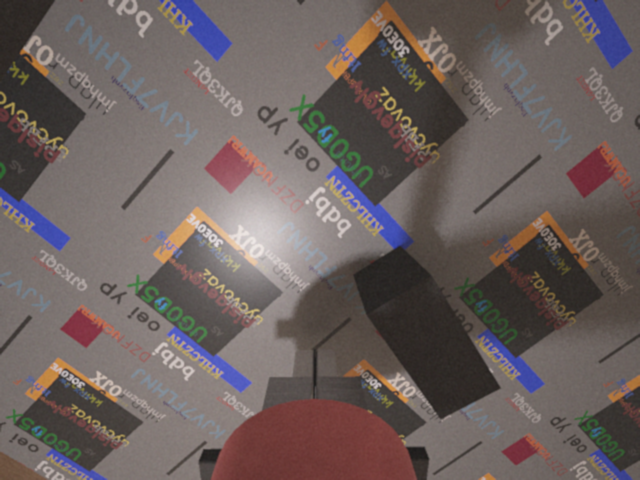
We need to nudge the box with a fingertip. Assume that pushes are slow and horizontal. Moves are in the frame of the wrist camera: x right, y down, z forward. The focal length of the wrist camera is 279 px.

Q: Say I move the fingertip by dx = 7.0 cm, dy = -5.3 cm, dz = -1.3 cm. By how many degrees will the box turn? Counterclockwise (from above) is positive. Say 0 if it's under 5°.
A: -34
